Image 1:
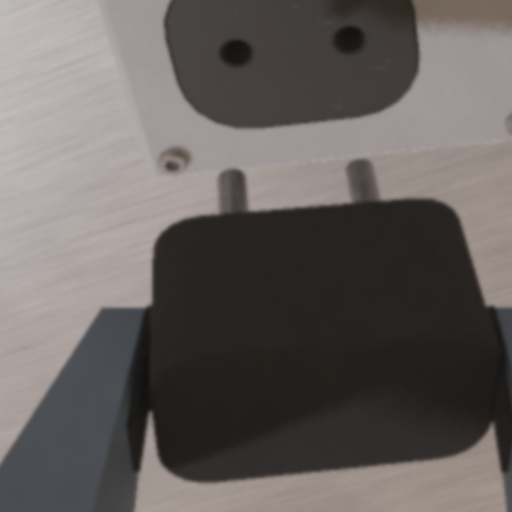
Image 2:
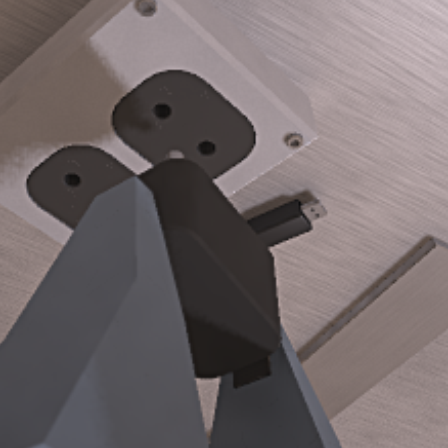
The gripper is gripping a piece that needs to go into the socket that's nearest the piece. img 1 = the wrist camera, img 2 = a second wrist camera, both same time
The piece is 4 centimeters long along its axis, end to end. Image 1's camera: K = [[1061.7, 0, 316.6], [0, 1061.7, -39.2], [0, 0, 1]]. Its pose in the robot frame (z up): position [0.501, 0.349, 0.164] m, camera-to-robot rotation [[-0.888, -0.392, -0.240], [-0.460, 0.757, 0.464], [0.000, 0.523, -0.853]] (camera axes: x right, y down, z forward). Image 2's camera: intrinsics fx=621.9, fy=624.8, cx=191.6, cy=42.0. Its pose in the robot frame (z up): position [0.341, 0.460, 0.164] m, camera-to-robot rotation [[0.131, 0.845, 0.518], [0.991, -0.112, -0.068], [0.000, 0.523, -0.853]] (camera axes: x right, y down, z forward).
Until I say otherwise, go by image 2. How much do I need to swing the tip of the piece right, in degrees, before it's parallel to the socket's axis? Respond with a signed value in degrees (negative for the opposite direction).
-2
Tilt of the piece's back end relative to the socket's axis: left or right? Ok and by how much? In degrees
left, 2°
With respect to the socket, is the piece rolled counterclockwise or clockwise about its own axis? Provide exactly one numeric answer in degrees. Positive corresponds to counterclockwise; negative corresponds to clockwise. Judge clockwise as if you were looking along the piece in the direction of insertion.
-8
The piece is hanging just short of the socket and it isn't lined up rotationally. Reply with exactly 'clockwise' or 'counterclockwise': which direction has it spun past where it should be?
clockwise
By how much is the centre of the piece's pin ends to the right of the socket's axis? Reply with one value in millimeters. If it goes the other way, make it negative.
3.4
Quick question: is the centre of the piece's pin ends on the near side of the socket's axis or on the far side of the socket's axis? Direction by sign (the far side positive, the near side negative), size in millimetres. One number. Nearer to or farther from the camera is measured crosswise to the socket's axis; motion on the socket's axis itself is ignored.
-3.4
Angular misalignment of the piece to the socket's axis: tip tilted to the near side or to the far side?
far side
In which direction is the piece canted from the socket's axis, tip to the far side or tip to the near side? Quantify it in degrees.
far side, 6°
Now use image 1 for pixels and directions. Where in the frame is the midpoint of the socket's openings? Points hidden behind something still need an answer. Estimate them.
(293, 46)
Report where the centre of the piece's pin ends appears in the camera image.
(295, 171)
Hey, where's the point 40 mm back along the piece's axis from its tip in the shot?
(328, 413)
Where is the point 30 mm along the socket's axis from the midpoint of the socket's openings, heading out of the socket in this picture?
(289, 172)
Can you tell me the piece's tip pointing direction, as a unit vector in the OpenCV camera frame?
[-0.11, -0.54, 0.83]
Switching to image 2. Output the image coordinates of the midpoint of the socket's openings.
(184, 130)
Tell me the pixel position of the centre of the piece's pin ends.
(196, 182)
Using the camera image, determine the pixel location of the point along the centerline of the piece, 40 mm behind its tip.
(189, 309)
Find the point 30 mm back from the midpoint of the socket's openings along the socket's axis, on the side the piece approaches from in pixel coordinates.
(183, 207)
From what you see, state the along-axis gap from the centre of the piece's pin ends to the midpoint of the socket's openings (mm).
24.7 mm
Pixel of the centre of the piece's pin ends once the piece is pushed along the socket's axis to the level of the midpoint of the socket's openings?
(196, 121)
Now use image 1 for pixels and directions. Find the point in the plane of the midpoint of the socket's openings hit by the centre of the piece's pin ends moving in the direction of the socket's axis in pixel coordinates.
(298, 70)
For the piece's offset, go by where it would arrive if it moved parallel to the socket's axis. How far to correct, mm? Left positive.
1.0 mm
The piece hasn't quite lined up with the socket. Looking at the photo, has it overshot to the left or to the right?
It has overshot to the right.
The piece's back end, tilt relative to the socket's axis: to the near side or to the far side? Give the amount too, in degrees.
far side, 1°
